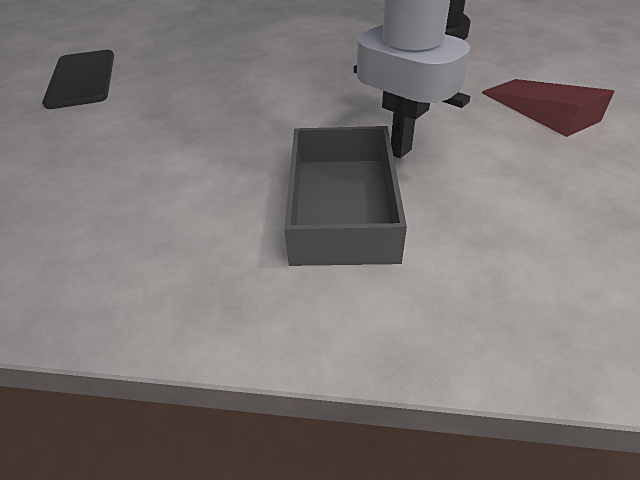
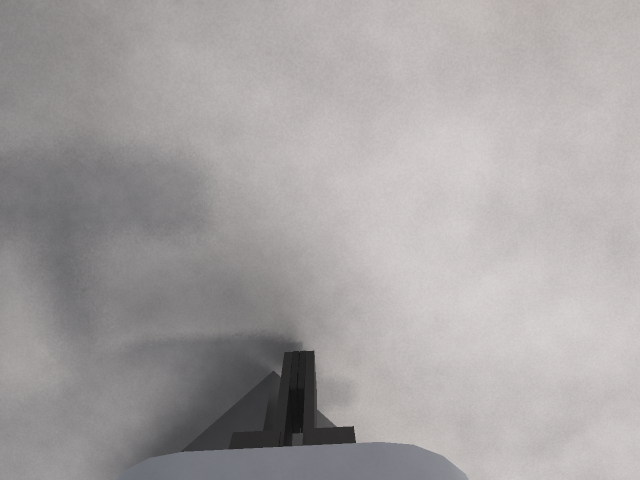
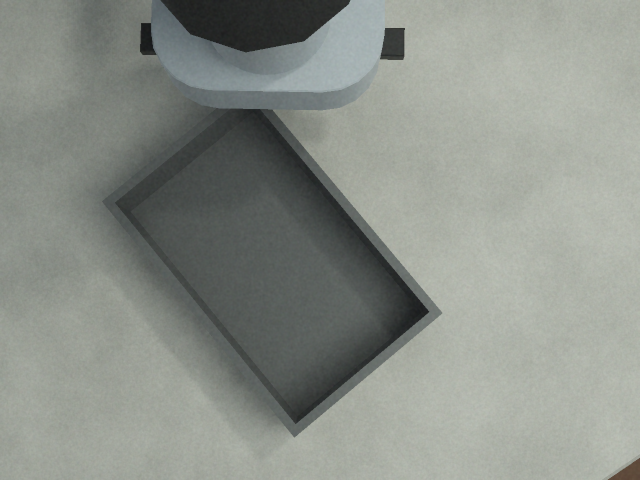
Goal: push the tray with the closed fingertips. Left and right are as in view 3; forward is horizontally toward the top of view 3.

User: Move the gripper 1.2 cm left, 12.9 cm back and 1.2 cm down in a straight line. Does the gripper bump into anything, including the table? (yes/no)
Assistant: yes
